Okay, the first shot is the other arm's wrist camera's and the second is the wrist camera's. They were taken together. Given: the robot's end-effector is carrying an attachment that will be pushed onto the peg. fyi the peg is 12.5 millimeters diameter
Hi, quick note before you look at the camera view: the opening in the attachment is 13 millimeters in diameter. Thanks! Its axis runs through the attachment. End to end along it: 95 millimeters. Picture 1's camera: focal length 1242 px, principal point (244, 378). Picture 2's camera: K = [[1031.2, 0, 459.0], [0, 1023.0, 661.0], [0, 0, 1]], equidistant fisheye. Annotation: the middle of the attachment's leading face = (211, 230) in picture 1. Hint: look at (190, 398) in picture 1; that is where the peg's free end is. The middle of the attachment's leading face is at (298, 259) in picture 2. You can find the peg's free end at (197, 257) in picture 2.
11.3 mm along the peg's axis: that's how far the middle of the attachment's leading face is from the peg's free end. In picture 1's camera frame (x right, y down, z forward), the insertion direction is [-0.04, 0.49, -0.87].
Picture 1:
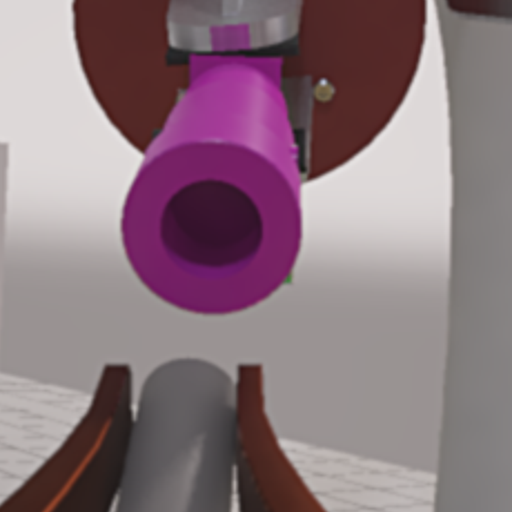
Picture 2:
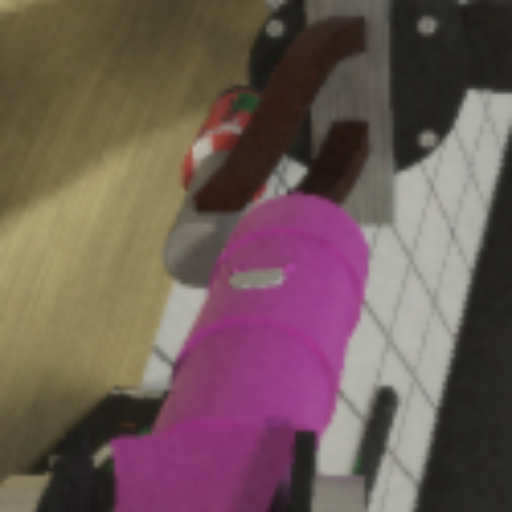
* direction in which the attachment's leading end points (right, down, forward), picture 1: [-0.03, 0.40, -0.92]
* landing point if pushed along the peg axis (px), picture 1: (205, 267)

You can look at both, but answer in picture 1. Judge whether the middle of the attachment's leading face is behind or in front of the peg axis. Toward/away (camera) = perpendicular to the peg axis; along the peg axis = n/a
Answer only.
in front
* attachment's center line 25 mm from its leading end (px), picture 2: (275, 323)
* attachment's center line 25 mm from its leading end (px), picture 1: (221, 179)
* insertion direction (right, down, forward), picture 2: [-0.11, -0.68, 0.72]

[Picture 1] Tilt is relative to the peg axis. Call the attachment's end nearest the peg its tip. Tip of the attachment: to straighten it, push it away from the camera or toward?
Away
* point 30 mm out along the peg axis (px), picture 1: (205, 294)

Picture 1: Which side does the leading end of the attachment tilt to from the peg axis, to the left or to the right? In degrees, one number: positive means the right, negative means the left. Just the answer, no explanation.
-1
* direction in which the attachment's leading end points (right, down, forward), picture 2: [-0.01, -0.69, 0.72]
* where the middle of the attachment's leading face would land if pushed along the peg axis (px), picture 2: (299, 237)
